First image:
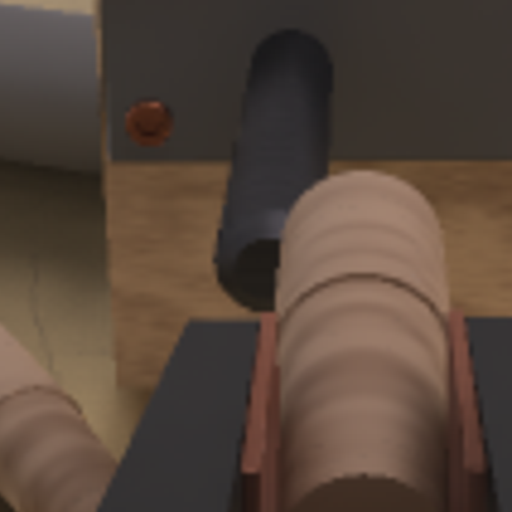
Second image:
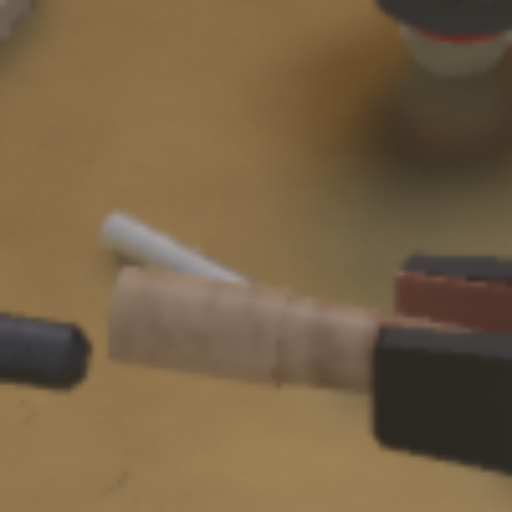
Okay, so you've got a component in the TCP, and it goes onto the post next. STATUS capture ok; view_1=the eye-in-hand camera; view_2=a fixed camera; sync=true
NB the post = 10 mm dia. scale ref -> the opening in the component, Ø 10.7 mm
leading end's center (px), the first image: x=362, y=247
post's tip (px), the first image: x=268, y=269
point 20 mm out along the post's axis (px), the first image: x=257, y=359
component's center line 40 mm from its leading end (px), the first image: x=363, y=450
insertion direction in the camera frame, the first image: [-0.01, -0.39, 0.92]
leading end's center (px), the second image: x=117, y=313
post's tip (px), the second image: x=86, y=360
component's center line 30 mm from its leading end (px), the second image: x=322, y=345
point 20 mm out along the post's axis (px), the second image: x=222, y=381
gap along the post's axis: 3 mm
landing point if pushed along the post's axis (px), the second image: x=100, y=311
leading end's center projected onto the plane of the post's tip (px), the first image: x=362, y=237
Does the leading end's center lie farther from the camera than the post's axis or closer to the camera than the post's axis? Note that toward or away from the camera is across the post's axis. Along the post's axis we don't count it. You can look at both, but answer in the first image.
closer
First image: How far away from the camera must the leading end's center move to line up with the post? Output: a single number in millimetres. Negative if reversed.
3
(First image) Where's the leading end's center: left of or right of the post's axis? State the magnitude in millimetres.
right, 8 mm
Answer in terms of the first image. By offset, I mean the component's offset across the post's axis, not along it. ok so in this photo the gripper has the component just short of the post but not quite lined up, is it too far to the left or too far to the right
too far to the right
